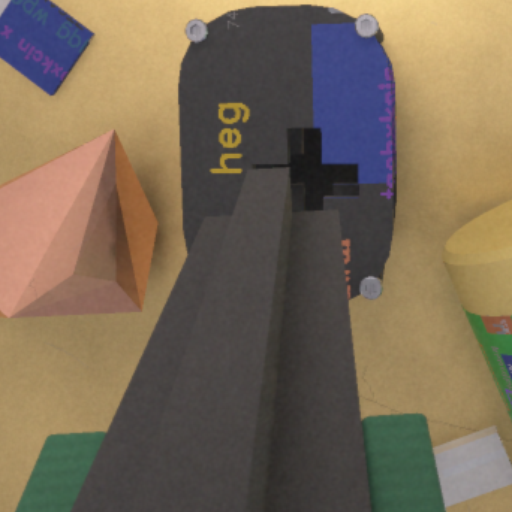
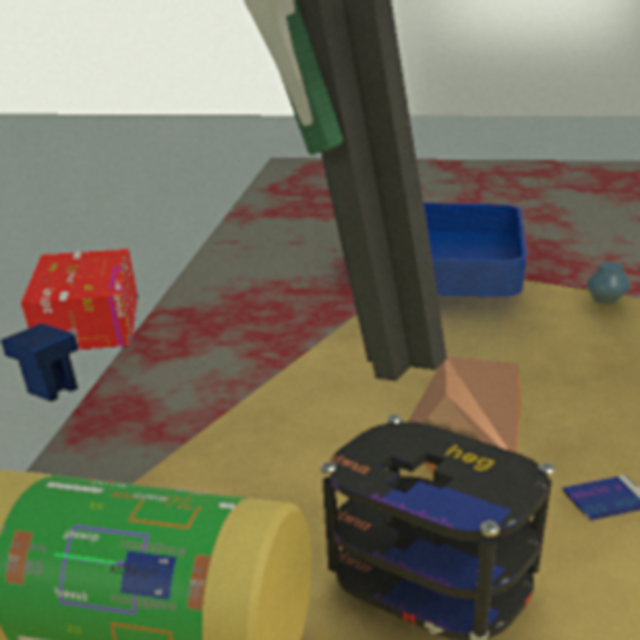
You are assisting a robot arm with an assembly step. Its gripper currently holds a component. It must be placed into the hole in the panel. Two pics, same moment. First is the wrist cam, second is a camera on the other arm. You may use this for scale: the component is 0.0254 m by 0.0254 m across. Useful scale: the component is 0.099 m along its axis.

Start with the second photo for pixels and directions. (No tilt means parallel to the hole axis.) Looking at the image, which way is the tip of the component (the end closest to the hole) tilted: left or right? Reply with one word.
right
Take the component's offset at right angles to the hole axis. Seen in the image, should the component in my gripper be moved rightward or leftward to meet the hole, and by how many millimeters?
Rightward, 4 mm
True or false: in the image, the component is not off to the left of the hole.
False
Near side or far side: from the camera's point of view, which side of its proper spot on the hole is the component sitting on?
Far side
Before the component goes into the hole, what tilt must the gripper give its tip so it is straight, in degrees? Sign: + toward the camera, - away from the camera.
+2°
